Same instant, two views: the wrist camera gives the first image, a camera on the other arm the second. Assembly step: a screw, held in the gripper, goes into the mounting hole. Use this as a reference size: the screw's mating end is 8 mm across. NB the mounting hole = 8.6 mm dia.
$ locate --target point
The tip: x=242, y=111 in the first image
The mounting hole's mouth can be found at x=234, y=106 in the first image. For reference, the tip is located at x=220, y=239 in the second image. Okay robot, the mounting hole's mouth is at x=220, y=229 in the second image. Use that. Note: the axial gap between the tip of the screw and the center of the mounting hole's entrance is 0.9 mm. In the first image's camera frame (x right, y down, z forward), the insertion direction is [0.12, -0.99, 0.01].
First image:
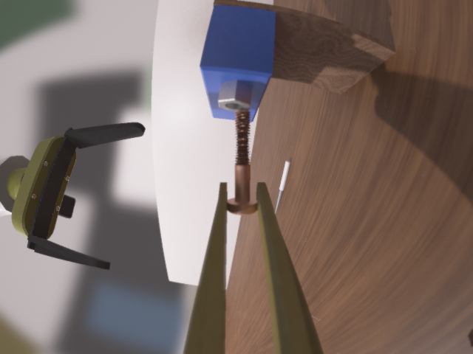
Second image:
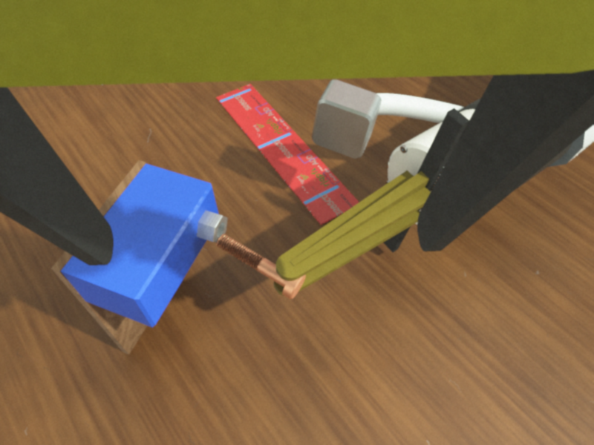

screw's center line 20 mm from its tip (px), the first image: x=242, y=152
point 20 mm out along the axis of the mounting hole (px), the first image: x=228, y=147
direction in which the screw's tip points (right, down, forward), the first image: [0.00, -0.99, -0.16]
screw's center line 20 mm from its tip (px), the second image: x=251, y=258
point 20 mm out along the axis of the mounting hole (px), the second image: x=255, y=240
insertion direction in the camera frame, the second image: [-0.93, -0.29, 0.23]
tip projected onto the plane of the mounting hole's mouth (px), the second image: x=219, y=239
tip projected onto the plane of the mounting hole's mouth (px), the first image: x=242, y=110
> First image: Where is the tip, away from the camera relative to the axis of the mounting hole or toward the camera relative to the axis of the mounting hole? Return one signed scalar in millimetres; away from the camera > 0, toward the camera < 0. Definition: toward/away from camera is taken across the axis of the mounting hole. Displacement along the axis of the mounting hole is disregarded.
3.5
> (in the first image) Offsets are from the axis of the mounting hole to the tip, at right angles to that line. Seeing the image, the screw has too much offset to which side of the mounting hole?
The right
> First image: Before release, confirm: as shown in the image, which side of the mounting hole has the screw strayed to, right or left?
Right
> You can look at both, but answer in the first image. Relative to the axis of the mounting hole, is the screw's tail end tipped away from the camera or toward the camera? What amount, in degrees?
away, 10.1°
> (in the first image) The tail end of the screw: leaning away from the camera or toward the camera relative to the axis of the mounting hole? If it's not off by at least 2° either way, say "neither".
away
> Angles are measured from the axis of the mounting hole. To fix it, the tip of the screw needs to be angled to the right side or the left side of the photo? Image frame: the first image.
It needs to be angled to the right side.
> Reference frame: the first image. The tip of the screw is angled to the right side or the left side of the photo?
It is angled to the left side.
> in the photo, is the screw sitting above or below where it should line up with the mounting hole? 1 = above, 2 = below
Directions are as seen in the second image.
2
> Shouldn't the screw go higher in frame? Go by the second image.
Yes
